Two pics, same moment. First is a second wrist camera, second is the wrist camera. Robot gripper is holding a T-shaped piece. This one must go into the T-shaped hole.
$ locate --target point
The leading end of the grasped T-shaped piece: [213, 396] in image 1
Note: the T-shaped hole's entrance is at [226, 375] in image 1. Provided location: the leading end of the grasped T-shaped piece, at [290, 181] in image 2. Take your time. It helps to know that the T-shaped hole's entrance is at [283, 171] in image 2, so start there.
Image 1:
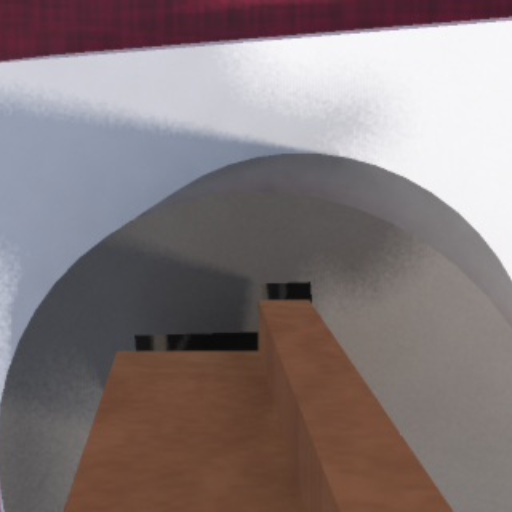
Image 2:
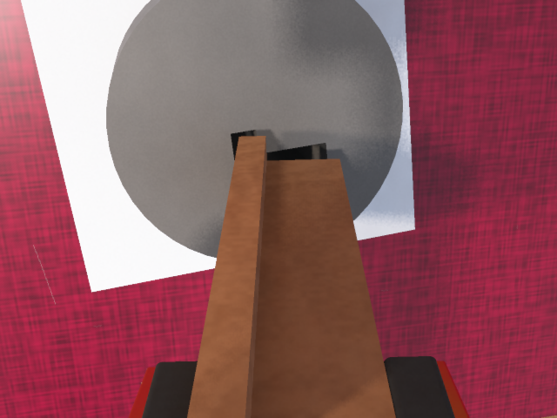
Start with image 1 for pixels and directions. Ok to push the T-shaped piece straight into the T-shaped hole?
Not yet. Swing the T-shaped piece's tail end 12.2° left and 5.6° down in the image, pivoting on its tip. Roll it 4.4° counterclockwise, as seen from its tail end. Then guide it straight in.

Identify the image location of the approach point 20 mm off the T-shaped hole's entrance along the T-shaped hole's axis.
[204, 410]

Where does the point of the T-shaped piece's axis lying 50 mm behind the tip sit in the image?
[219, 480]

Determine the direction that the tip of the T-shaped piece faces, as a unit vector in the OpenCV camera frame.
[0.00, 0.00, 1.00]

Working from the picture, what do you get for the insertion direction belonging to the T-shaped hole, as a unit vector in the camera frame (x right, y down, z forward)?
[0.21, -0.10, 0.97]

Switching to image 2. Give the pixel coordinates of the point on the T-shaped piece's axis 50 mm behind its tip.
[292, 252]

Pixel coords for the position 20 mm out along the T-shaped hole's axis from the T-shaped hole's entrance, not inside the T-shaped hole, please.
[295, 187]

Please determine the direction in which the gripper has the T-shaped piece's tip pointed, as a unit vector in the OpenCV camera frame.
[0.01, -0.43, 0.90]

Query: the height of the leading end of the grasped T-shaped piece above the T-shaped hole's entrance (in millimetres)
12.6 mm

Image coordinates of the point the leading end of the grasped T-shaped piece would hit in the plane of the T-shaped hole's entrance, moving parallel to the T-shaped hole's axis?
[283, 171]

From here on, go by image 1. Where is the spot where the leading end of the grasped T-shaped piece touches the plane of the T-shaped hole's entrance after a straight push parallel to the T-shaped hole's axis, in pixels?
[226, 375]
